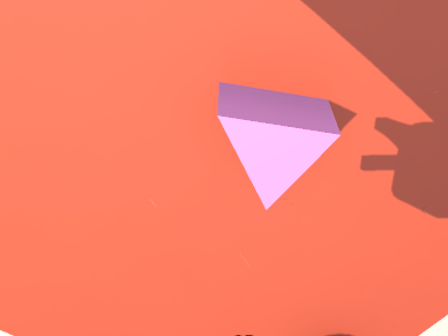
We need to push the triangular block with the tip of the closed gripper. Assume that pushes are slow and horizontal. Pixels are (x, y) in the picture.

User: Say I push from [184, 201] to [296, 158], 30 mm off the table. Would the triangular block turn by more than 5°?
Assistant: Yes
